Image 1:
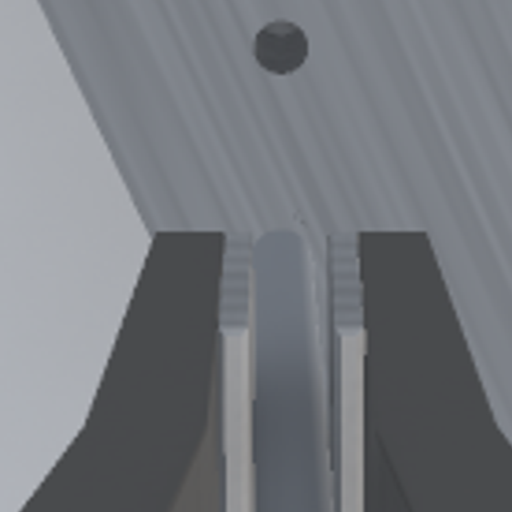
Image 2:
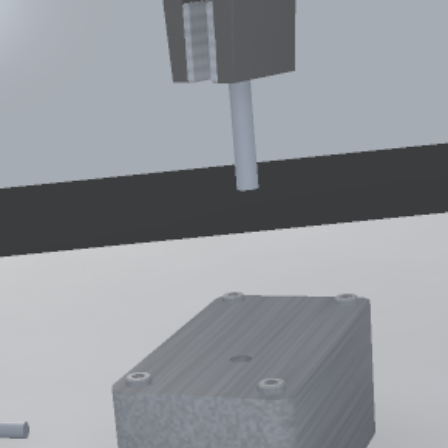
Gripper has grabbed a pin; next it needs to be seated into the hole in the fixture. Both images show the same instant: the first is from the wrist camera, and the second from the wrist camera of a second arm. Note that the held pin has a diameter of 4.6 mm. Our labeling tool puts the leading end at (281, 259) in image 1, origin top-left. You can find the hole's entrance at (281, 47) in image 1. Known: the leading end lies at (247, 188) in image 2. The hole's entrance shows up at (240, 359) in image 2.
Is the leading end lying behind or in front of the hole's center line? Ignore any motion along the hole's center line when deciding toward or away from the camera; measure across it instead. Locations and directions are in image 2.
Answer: behind
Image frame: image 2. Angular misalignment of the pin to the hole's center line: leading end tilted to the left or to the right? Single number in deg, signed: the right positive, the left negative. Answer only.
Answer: 1
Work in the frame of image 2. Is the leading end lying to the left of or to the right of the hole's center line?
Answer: right
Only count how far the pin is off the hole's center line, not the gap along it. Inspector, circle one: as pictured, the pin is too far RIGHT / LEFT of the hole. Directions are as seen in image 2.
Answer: Right
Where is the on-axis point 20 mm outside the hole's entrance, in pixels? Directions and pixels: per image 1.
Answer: (281, 114)
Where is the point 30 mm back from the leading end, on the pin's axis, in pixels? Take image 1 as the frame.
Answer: (290, 436)
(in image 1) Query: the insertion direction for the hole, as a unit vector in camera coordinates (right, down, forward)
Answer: [-0.01, -0.18, 0.98]
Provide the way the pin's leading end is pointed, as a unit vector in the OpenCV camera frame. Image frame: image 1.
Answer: [-0.02, -0.19, 0.98]
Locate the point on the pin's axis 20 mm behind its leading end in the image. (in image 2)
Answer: (240, 94)
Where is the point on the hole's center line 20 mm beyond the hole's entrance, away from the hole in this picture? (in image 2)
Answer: (234, 271)
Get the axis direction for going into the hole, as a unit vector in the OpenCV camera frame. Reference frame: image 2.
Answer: [0.10, 0.95, 0.29]
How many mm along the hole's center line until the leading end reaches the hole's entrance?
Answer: 37.0 mm
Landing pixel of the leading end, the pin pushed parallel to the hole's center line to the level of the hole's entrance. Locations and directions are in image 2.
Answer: (258, 351)
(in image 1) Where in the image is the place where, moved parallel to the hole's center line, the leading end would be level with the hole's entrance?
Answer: (280, 110)
